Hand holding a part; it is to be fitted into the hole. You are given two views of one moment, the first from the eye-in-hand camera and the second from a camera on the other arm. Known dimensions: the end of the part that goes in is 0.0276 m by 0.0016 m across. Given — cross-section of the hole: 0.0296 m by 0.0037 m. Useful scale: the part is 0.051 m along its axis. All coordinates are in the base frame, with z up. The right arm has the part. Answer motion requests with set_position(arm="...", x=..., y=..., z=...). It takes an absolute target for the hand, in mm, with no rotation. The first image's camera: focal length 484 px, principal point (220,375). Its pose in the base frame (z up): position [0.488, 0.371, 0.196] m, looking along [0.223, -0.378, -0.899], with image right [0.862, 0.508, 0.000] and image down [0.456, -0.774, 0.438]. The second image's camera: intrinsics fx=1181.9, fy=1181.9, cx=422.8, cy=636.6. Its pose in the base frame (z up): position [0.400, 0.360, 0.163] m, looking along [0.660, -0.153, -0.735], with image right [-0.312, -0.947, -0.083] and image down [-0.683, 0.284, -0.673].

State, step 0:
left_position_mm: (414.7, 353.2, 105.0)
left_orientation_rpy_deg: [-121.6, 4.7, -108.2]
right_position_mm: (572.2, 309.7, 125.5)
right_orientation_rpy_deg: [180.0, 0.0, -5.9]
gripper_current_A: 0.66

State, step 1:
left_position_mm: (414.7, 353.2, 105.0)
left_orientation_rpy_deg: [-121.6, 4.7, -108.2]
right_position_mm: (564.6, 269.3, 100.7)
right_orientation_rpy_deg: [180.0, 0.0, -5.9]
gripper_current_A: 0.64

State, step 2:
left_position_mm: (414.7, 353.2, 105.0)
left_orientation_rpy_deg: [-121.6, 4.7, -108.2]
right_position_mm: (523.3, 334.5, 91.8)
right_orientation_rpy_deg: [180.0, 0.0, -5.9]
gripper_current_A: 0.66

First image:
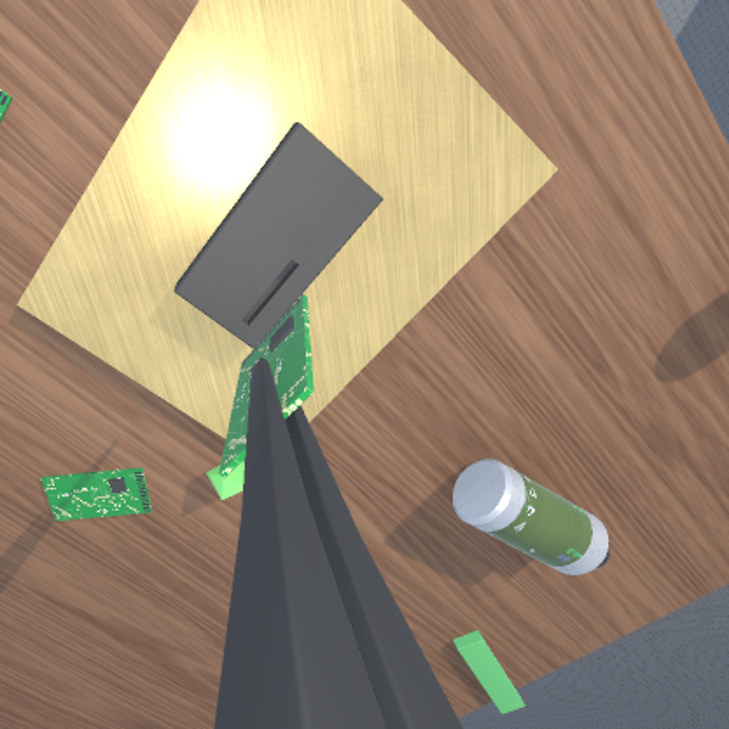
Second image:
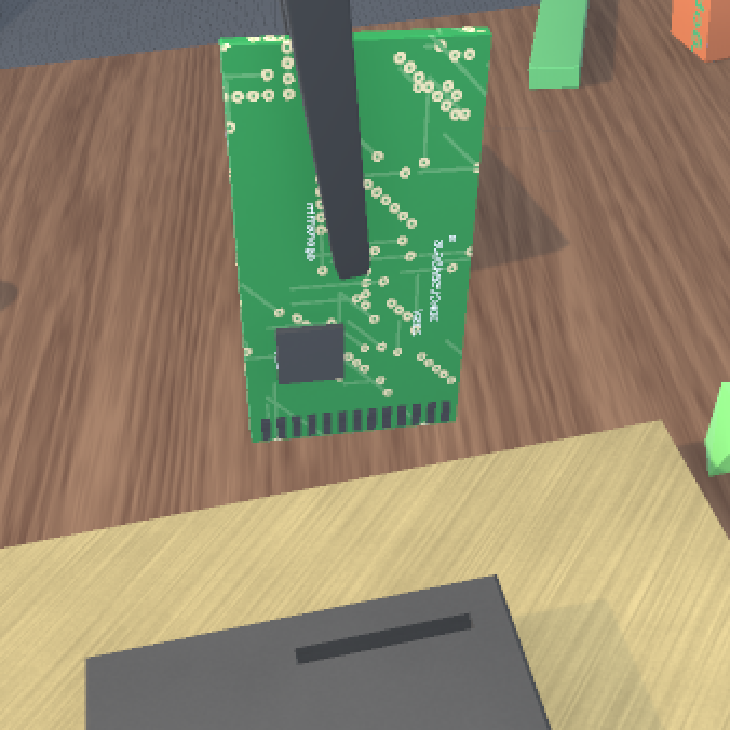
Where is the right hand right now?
(523.3, 334.5, 91.8)
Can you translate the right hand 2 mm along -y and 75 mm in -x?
set_position(arm="right", x=448.3, y=332.5, z=91.8)
